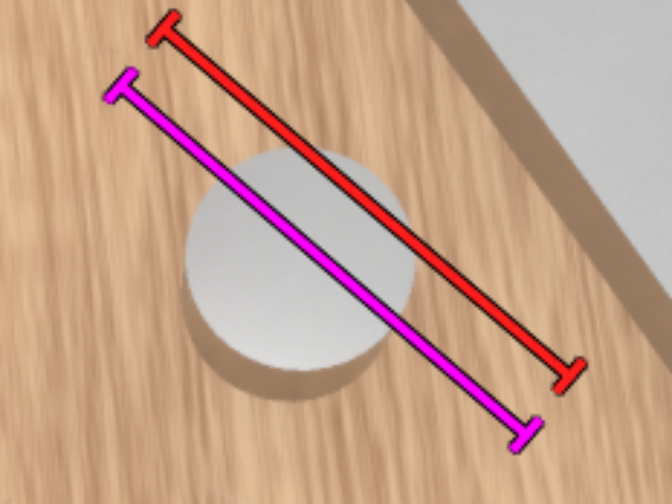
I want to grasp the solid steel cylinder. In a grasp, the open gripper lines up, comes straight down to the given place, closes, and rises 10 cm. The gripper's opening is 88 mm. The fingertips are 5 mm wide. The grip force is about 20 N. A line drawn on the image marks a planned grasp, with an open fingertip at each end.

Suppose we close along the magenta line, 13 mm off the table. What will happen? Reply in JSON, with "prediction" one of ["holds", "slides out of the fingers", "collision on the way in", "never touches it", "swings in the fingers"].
{"prediction": "holds"}
